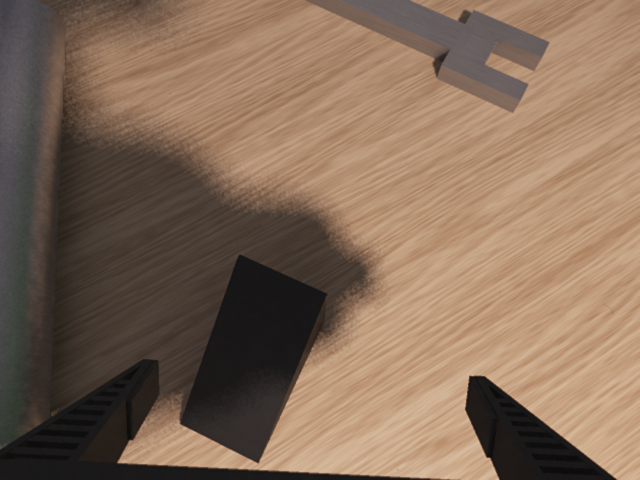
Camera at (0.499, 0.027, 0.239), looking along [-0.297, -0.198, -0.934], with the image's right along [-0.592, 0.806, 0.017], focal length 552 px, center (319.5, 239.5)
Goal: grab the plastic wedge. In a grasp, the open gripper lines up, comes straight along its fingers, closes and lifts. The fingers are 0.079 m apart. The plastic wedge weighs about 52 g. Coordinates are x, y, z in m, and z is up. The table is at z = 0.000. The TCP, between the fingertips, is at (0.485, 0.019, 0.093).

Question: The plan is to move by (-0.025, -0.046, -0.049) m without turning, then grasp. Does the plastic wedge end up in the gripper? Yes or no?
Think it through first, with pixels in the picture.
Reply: Open fingertips: (145, 263) and (358, 273)
Their height above the table: 0.044 m
Way in: clear.
The fingers overlap it by 0.007 m from their tips.
They meet a corner or a slope.
That's too steep for friction to hold.
Answer: No

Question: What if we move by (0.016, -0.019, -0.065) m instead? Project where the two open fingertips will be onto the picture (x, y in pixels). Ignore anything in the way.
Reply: (136, 404) and (352, 415)

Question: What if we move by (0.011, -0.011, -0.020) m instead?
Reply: (123, 395) and (396, 408)
